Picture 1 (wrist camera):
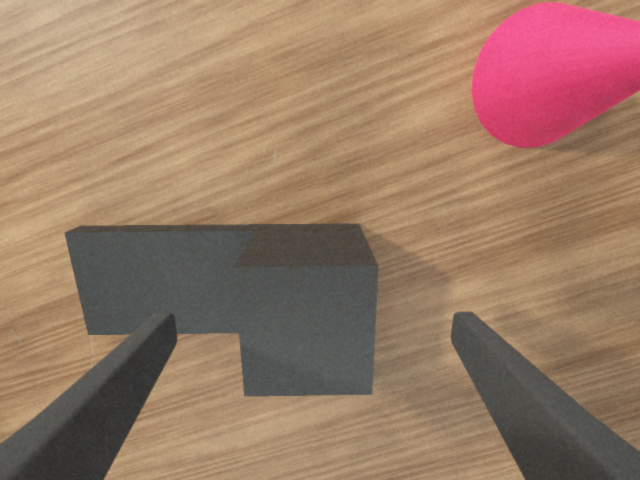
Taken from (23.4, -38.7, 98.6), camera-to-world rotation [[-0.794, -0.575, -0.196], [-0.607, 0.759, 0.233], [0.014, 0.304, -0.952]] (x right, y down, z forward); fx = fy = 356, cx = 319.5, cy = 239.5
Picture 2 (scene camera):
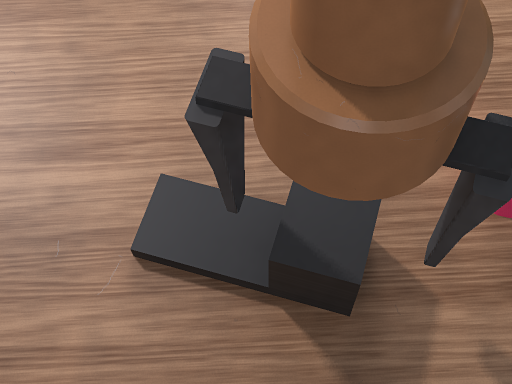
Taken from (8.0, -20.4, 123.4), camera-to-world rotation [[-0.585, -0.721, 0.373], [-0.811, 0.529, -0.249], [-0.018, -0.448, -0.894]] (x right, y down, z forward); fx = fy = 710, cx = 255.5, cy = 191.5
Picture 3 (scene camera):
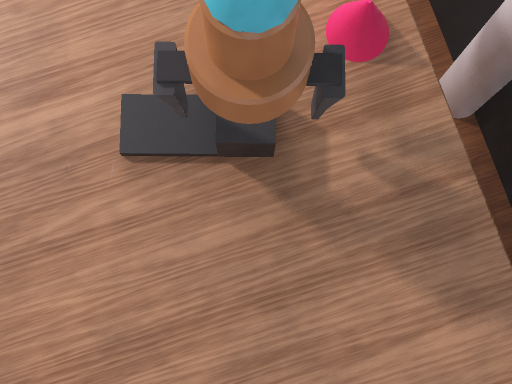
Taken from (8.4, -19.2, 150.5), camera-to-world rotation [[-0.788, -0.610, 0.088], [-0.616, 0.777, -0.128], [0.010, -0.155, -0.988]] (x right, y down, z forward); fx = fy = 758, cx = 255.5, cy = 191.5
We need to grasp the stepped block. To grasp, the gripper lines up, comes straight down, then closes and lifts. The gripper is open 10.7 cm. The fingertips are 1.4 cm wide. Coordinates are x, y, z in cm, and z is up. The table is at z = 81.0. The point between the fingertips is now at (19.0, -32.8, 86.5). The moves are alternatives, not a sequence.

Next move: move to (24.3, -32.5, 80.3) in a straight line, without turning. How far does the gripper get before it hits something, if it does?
About 5.8 cm

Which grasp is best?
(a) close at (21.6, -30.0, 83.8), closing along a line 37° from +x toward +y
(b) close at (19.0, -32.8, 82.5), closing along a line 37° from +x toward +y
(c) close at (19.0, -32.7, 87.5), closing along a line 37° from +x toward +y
(b)

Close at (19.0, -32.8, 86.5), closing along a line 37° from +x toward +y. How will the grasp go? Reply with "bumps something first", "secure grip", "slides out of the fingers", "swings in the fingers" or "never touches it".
secure grip
